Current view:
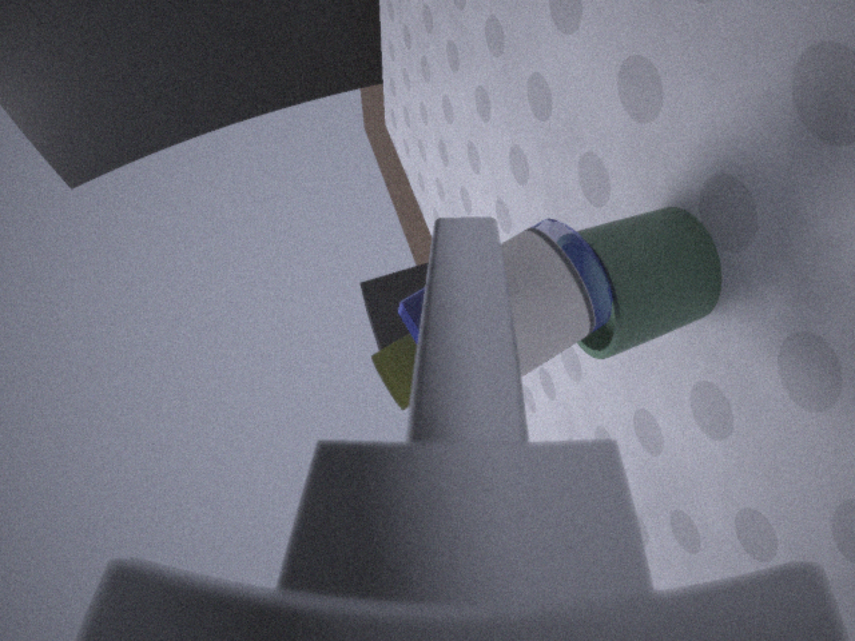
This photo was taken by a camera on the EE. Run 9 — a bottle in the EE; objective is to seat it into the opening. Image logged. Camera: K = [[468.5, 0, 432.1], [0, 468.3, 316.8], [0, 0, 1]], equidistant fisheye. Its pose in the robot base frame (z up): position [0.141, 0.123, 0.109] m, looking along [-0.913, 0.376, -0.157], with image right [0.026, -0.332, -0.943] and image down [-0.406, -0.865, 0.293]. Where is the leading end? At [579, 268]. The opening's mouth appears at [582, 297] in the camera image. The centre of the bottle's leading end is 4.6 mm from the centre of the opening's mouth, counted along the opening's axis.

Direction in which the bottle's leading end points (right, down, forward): [0.86, -0.50, 0.06]
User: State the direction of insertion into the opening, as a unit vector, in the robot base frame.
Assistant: [0.00, 0.00, -1.00]
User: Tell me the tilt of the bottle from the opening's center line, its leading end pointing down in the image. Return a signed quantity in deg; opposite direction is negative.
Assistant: -13
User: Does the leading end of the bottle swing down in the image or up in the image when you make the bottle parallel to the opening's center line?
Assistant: Down
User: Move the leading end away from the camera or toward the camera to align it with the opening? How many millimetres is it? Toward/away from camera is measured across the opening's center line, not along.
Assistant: Away, 12 mm
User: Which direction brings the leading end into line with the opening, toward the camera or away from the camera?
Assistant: Away
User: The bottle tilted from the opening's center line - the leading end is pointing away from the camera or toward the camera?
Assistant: Toward
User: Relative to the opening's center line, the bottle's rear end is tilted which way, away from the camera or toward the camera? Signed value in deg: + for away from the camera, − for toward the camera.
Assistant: 6
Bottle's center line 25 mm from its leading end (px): [505, 313]
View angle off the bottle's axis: 68 degrees
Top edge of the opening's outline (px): [565, 244]
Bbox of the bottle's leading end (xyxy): [548, 221, 612, 314]
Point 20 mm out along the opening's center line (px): [525, 316]
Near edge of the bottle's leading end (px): [599, 261]
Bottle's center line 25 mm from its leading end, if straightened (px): [498, 293]
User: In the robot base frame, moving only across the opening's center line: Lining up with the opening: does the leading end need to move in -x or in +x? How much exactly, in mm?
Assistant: -x, 14 mm
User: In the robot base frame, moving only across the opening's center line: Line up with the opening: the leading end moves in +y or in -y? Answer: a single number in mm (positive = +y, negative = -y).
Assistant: -3
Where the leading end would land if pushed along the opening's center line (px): [592, 264]
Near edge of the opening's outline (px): [610, 290]
